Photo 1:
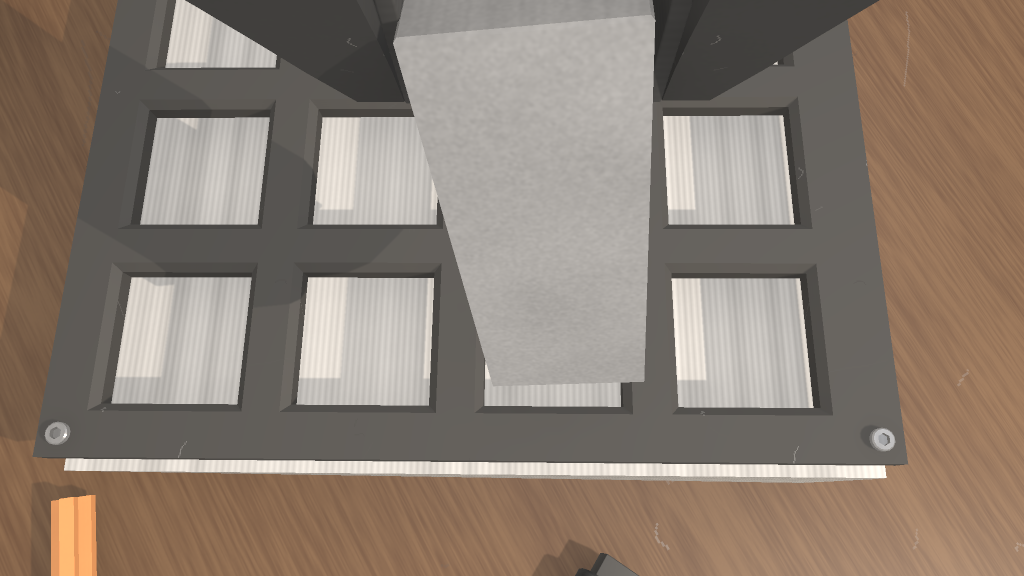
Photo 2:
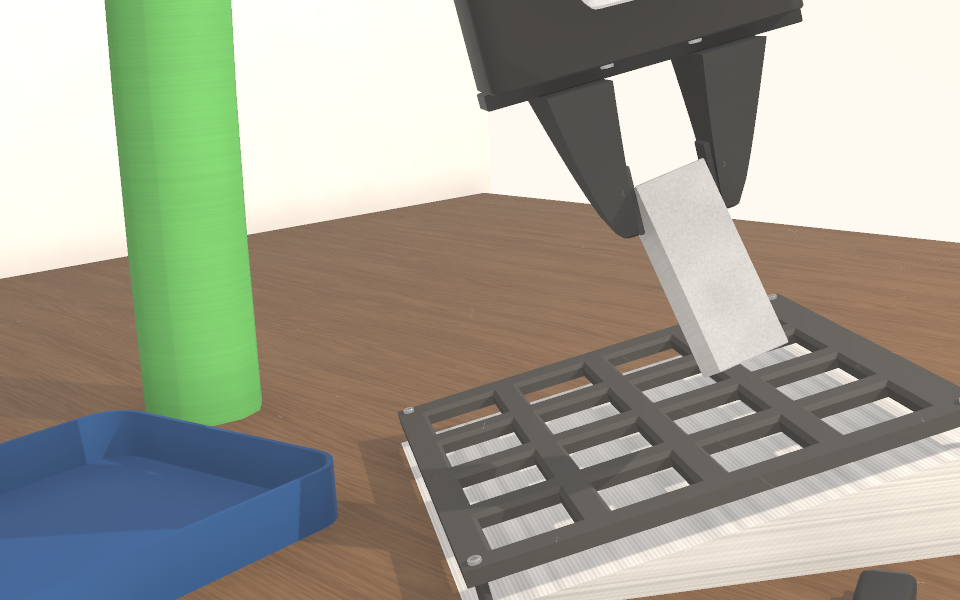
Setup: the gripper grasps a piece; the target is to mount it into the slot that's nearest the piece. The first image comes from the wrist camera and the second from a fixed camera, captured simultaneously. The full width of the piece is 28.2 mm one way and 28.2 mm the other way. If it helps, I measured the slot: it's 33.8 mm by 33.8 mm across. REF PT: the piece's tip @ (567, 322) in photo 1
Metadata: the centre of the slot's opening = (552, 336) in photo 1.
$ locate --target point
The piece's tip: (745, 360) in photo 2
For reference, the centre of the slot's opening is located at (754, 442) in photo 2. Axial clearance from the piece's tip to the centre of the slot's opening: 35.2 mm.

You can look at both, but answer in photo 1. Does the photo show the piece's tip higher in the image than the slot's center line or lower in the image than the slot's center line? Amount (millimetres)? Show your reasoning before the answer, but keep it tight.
Tip at (567, 322), slot at (552, 336)
Gap along the axis ≈ 35.2 mm
Pushed straight in, it lands at (560, 357)
Its miss has a component of 21.0 px down in the image
Scale that way ≈ 4.01 px/mm
Offset = 21.0 / 4.01 = 5.2 mm
Answer: lower, 5.2 mm
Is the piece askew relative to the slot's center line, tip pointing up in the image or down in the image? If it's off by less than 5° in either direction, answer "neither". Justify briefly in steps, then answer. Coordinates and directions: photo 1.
Tip at (567, 322)
50 mm back along its center line: (544, 128)
If it were straight, that would be at (584, 234)
The difference has a component of 117.1 px up in the image
At about 6.59 px/mm, that's 117.1 / 6.59 = 17.8 mm
Its rear end leans asin(17.8 / 50) = 21° that way, so its tip points down in the image
Answer: down
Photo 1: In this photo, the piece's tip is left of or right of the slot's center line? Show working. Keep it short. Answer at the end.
Tip at (567, 322), slot at (552, 336)
Gap along the axis ≈ 35.2 mm
Pushed straight in, it lands at (560, 357)
Its miss has a component of 7.3 px right
Scale that way ≈ 4.09 px/mm
Offset = 7.3 / 4.09 = 1.8 mm
Answer: right
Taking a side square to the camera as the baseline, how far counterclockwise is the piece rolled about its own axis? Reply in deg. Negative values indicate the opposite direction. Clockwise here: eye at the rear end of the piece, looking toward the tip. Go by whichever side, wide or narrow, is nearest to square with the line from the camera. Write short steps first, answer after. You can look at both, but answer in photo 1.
Across its tip, its midline runs from (498, 325) to (637, 320)
Square to the camera, that would run from (498, 330) to (636, 315)
So it's rolled about 5° clockwise
Answer: -5
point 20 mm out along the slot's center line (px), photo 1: (555, 316)
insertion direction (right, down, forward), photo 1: [0.03, 0.28, 0.96]
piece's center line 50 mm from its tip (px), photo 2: (690, 241)
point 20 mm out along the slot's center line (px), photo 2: (744, 395)
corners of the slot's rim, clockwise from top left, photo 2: (699, 442), (778, 416), (813, 442), (729, 469)
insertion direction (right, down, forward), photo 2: [0.26, 0.94, 0.24]
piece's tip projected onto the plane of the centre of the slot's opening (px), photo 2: (764, 445)
